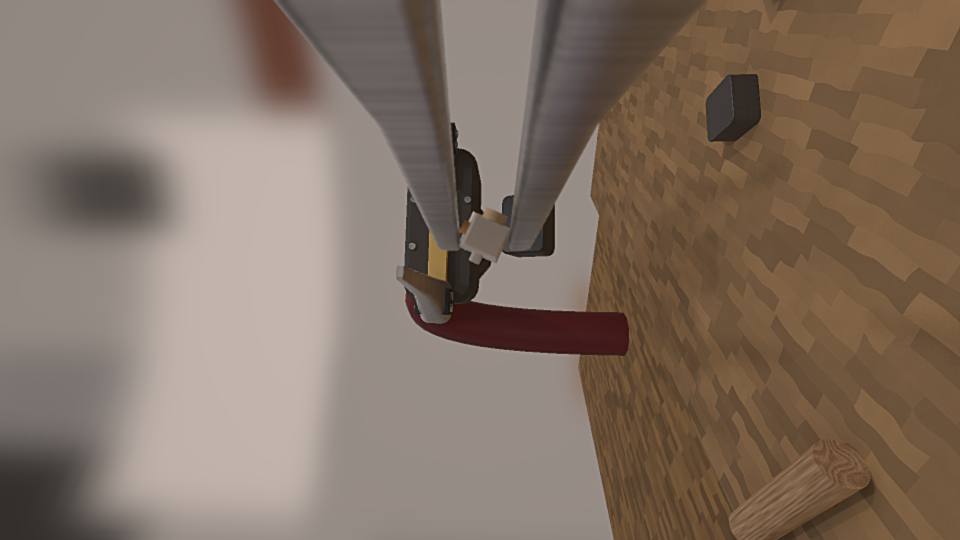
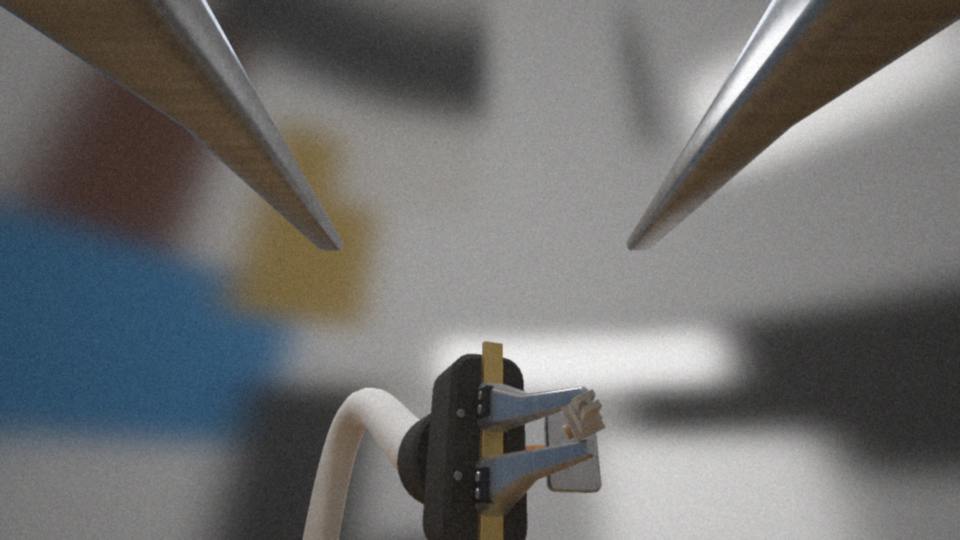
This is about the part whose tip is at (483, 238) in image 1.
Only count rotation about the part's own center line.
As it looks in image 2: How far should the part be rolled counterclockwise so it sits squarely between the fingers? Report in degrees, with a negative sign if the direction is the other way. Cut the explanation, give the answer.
-25
